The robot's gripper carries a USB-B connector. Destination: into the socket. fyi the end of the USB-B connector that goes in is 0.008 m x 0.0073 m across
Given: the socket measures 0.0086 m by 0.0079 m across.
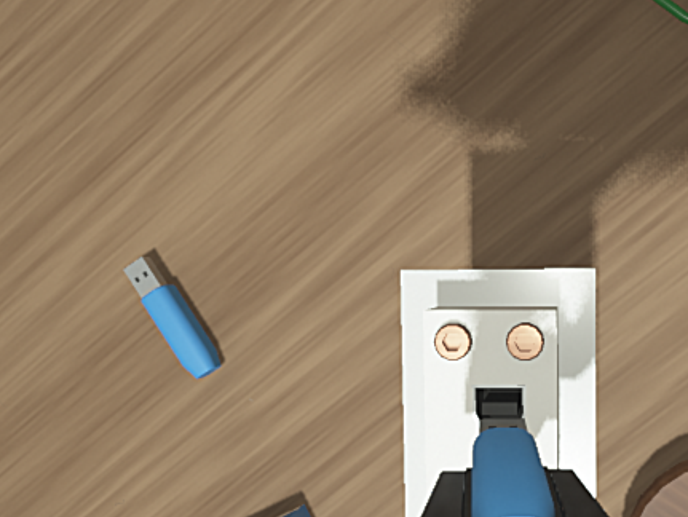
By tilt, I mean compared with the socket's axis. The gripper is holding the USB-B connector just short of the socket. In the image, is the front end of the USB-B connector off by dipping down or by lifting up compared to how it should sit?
up

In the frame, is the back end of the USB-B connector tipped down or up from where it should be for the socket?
down

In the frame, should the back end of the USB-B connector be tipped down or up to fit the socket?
up

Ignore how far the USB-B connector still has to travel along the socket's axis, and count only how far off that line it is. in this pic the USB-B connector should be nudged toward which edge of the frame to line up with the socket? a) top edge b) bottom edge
a

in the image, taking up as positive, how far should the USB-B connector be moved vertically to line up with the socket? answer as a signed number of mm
+4.8 mm

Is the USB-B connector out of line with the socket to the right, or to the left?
right

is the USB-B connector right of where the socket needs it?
yes

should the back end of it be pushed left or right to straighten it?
left

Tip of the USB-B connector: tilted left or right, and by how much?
Left by 8°

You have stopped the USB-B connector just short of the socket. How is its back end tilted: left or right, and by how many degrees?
Right, 8°
